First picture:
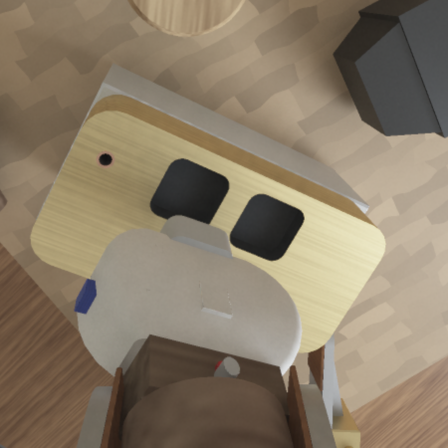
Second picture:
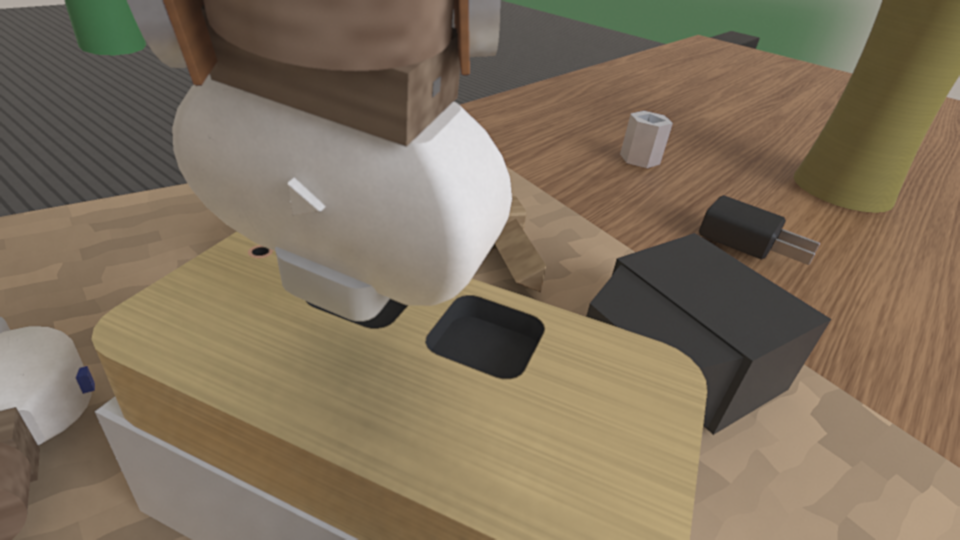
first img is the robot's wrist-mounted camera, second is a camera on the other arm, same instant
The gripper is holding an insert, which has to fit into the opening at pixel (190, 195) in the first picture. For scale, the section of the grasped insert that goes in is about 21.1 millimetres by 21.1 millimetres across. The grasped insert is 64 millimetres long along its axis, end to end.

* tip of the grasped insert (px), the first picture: (186, 246)
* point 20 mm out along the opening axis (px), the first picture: (195, 228)
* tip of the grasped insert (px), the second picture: (350, 274)
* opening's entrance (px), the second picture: (366, 290)
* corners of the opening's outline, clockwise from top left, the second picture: (296, 301), (352, 252), (431, 279), (383, 334)
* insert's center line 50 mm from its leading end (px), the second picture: (333, 24)
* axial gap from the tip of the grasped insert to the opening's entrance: 12.3 mm
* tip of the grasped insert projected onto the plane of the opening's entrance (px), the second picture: (352, 320)
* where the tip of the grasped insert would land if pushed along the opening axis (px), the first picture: (184, 224)
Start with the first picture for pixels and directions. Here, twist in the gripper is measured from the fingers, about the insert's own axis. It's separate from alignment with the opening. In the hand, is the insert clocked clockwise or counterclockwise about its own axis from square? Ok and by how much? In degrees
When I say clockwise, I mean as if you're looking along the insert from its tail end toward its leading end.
clockwise, 28 deg
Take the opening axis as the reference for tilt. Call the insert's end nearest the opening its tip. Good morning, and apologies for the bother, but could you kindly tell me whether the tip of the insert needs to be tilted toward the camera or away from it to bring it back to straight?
Away
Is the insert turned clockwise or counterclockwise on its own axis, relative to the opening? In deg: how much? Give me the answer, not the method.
counterclockwise, 1 deg
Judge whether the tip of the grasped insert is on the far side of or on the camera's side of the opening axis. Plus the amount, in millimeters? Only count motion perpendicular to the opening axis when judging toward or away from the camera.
far side, 10.5 mm
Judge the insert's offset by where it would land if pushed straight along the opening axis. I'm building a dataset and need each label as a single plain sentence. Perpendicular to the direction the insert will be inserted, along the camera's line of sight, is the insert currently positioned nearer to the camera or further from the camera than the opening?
It is positioned further from the camera.
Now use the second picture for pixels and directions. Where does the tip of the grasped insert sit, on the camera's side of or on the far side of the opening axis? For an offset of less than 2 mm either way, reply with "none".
camera's side
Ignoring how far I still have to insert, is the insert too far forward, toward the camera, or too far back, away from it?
It's too far forward.
